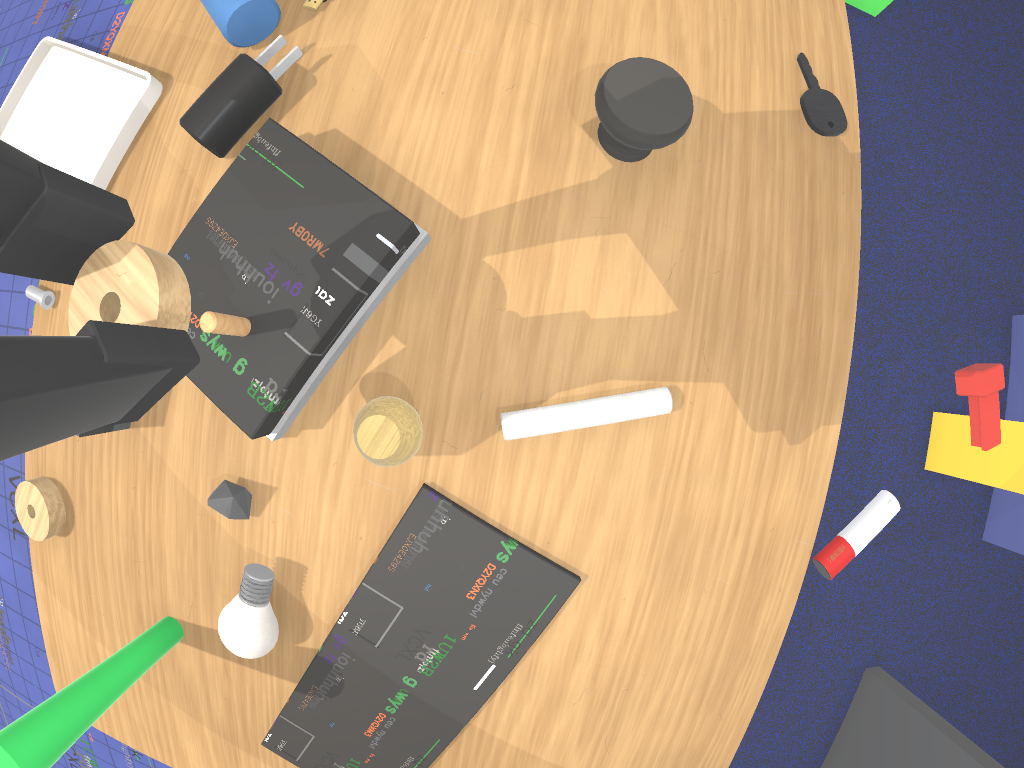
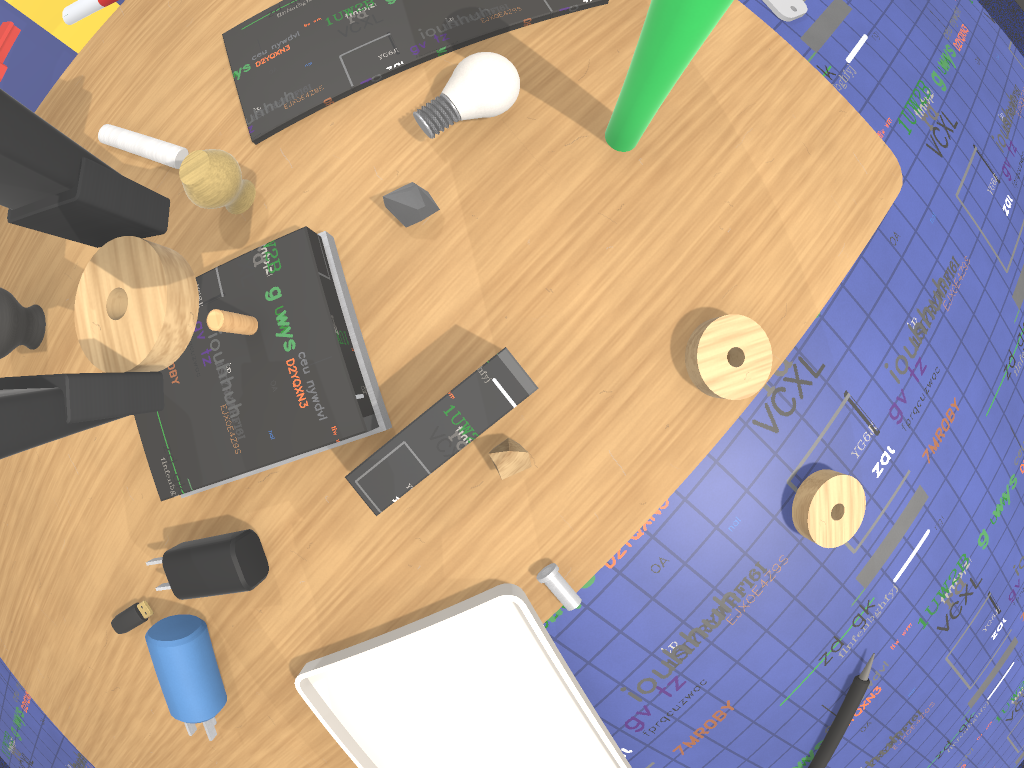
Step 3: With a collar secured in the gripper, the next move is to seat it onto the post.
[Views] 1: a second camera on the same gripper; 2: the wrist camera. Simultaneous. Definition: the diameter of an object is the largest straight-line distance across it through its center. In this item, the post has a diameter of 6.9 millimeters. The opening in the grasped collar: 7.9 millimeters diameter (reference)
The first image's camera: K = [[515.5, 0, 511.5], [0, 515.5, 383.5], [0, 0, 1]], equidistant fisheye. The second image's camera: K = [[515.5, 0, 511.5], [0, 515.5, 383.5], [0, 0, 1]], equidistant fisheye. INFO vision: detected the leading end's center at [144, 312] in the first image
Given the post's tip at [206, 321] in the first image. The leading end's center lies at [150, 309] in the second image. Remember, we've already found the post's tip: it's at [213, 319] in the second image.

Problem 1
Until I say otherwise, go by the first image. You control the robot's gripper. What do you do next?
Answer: It's lined up and straight, so slide it straight on.
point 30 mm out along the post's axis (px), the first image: [151, 313]
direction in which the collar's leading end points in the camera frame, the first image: [-0.01, -0.03, 1.00]
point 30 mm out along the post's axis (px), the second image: [158, 310]
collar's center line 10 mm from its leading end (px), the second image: [127, 305]
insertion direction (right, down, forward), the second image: [-0.01, -0.03, 1.00]
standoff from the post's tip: 33.4 mm
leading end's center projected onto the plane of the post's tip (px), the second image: [213, 319]
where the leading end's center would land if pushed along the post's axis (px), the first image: [206, 321]
